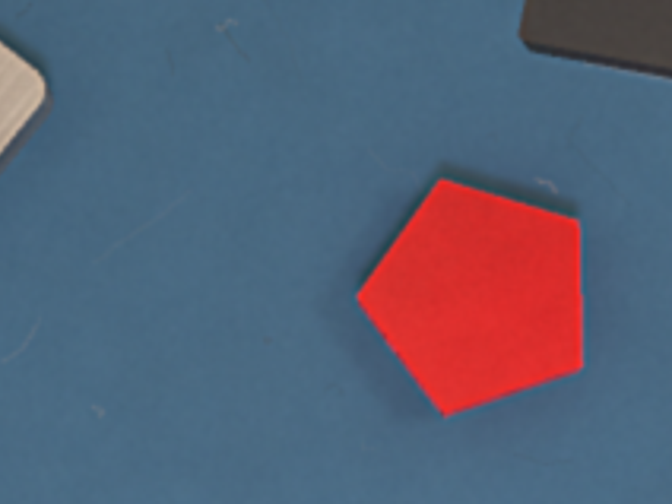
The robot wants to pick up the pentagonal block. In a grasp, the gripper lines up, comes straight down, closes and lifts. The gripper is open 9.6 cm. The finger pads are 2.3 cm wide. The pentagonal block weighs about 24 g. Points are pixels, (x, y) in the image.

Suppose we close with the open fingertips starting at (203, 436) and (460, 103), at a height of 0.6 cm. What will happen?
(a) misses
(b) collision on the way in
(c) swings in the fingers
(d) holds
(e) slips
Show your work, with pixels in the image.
Way in: clear.
The fingers overlap it by 0.8 cm from their tips.
They meet a corner or a slope.
That's too steep for friction to hold.
Answer: e
